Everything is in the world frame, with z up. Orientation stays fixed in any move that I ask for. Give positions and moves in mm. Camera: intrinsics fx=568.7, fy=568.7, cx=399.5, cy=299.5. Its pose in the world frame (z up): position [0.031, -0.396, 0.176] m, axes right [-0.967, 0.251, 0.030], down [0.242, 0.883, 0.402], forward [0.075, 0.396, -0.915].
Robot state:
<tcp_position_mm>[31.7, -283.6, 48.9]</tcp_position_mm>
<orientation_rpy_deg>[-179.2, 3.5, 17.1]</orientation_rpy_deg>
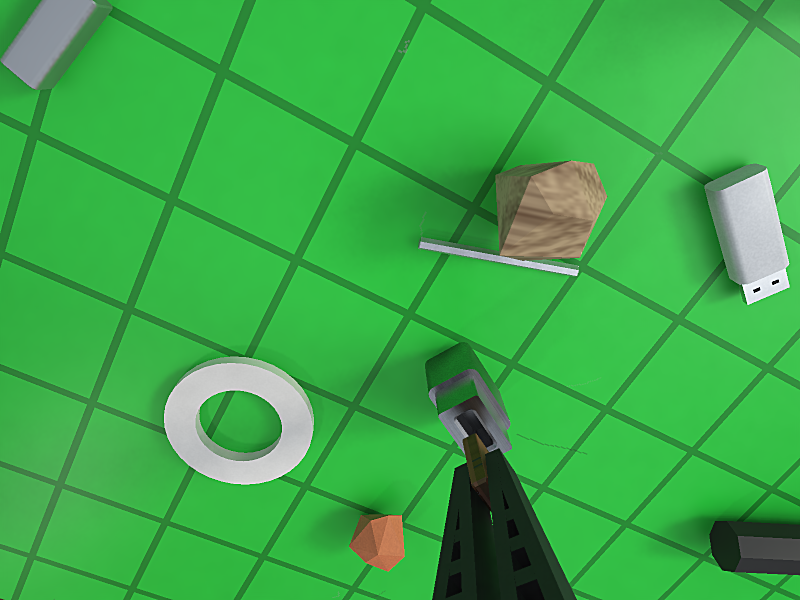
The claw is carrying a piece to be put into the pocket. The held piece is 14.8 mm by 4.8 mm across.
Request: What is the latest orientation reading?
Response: [-179.2, 3.5, 17.1]

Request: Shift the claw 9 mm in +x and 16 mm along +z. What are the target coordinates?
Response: [40.7, -283.6, 64.9]
